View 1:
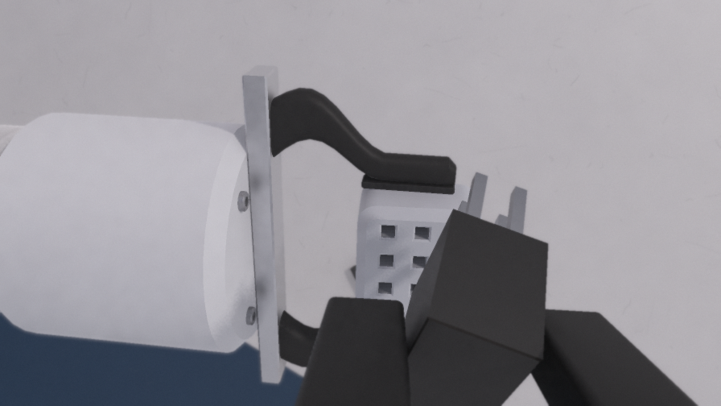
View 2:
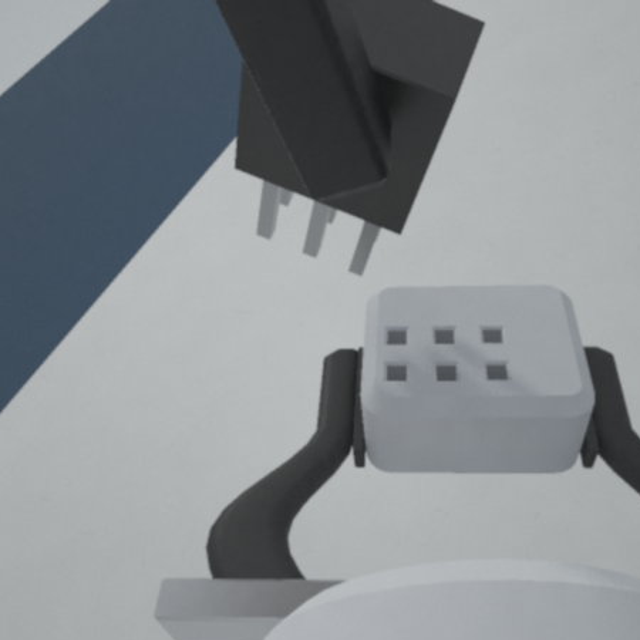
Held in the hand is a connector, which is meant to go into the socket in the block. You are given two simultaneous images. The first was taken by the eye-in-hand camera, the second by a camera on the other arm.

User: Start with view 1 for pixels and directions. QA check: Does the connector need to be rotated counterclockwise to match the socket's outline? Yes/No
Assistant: Yes

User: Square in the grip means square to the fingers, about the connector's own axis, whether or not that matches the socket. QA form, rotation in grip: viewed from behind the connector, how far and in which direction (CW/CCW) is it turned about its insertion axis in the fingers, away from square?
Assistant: 12.5° CW

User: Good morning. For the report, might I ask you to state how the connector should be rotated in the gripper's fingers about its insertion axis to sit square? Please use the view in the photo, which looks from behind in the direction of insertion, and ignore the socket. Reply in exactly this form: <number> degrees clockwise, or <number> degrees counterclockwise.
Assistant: 12.5 degrees counterclockwise

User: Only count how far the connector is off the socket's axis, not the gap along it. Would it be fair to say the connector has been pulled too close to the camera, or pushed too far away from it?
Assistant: pulled

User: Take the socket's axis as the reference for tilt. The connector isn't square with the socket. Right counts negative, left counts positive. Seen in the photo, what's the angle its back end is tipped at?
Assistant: 15.0°

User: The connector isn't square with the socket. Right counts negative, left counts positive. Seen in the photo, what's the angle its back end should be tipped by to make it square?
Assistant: -15.0°

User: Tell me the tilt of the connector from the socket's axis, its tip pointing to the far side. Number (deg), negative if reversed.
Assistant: -13.9

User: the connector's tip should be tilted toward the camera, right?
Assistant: no
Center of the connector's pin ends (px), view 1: (484, 213)
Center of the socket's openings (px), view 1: (403, 262)
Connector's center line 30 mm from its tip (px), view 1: (463, 330)
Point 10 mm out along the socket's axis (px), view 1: (403, 285)
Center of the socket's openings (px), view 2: (445, 352)
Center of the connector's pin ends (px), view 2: (319, 233)
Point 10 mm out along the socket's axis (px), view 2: (447, 308)
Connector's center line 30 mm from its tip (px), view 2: (356, 87)
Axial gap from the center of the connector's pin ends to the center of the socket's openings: 13 mm
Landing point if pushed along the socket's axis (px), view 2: (327, 291)
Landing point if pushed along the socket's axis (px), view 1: (476, 187)
